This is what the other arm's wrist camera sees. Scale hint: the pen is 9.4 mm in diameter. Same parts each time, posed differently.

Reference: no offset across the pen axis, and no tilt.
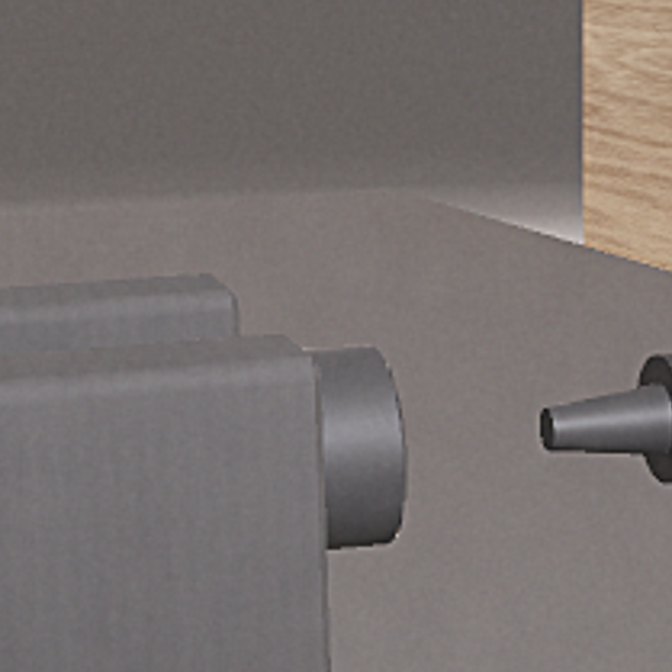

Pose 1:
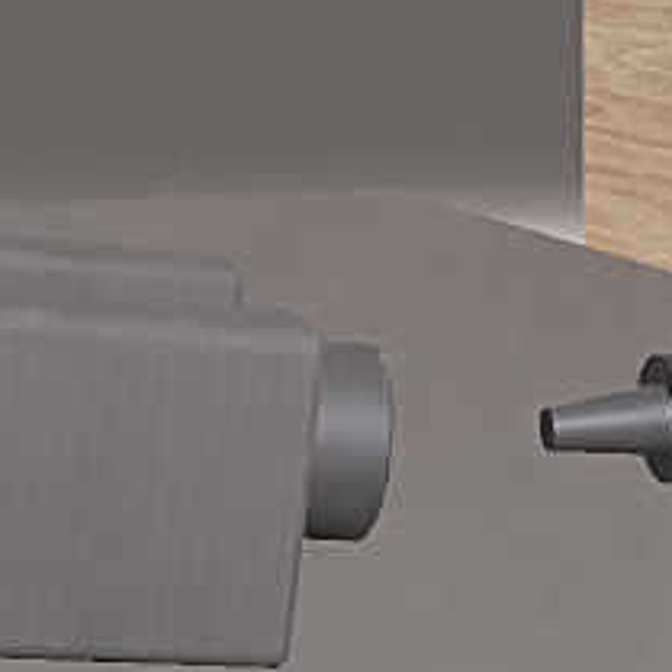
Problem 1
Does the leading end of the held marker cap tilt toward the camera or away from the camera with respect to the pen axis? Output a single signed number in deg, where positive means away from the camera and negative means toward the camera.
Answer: 2
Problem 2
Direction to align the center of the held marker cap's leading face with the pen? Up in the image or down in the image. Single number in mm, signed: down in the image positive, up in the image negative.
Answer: 0.2
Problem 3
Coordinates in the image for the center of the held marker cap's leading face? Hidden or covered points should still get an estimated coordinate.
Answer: [365, 441]

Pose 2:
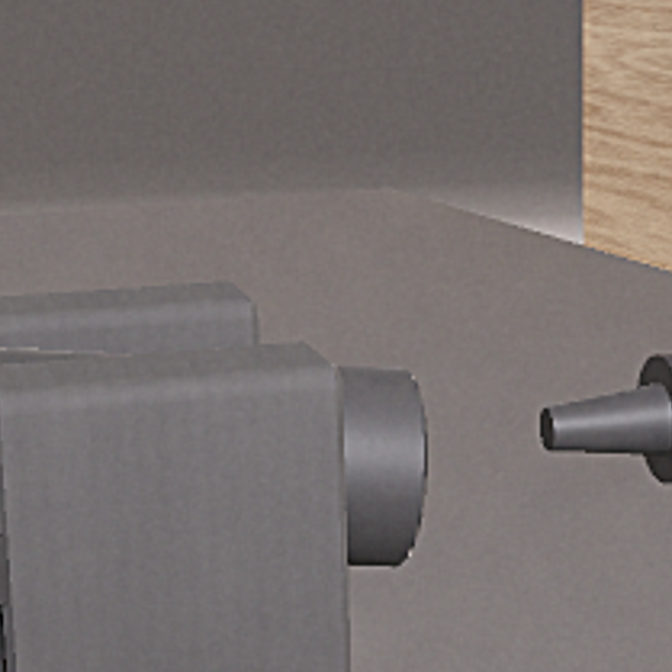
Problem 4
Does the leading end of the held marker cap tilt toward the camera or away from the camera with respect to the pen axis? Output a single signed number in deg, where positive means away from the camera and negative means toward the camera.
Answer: 0
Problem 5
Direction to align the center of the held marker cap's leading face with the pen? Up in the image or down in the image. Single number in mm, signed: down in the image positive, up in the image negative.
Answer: -1.6
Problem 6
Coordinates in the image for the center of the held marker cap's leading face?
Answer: [402, 467]
